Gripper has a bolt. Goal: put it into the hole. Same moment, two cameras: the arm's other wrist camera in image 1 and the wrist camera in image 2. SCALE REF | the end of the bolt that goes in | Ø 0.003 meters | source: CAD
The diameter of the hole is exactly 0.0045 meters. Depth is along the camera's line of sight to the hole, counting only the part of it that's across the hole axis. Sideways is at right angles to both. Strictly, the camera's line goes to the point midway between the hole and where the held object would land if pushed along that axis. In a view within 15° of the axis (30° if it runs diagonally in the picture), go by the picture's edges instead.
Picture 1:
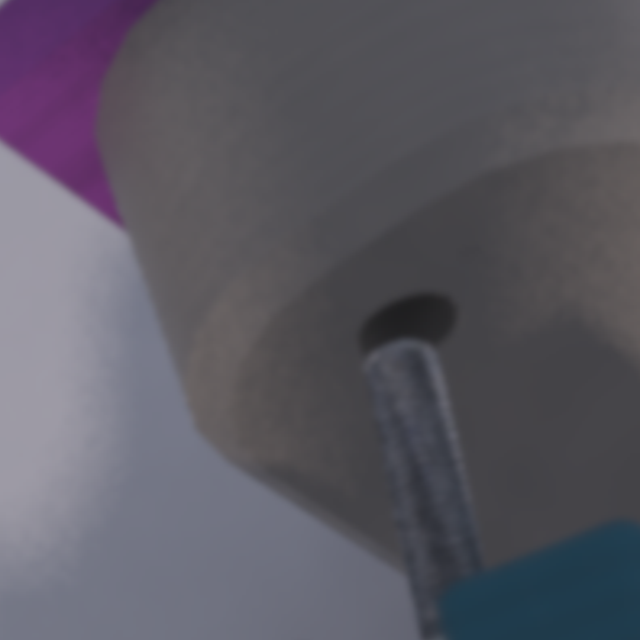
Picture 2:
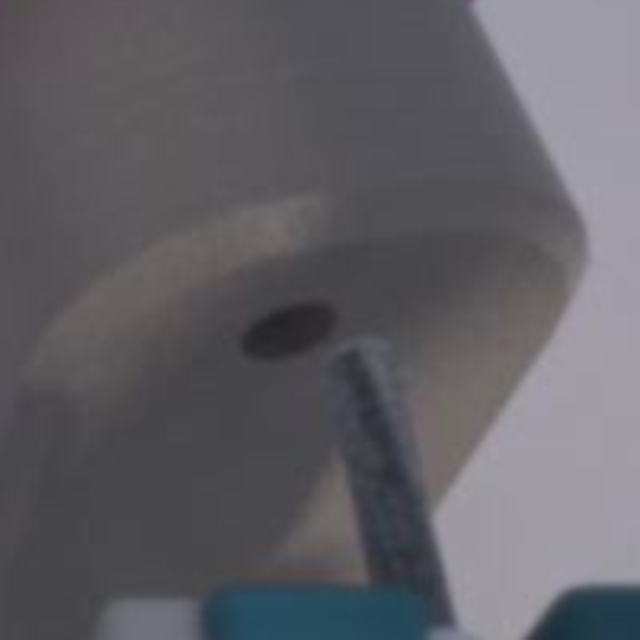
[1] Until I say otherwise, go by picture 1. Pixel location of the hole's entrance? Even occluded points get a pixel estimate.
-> [408, 330]
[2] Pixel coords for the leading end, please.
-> [400, 360]
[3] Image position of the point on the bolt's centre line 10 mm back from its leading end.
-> [444, 565]
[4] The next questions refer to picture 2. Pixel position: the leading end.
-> [358, 359]
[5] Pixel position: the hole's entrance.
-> [289, 335]
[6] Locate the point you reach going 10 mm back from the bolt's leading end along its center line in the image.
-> [403, 563]
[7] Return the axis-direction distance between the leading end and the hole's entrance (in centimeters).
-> 0.43
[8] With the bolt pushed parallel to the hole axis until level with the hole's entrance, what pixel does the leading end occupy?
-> [324, 279]
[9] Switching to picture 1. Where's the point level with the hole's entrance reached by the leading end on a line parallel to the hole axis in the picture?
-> [367, 288]
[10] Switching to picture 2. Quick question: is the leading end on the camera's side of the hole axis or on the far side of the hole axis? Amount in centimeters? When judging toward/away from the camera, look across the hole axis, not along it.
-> 0.34 cm to the camera's side
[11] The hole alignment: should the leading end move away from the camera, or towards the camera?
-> away
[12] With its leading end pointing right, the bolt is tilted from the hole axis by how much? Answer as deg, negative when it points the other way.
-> 8
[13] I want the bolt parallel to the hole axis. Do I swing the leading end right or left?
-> left
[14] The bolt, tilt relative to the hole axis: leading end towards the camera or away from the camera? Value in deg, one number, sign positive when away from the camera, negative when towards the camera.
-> 5
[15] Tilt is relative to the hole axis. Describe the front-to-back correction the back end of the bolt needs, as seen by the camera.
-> Leaning away from the camera
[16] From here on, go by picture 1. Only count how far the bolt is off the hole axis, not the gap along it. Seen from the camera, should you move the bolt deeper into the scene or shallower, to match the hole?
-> Deeper
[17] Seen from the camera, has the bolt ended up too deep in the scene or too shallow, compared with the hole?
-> Too shallow
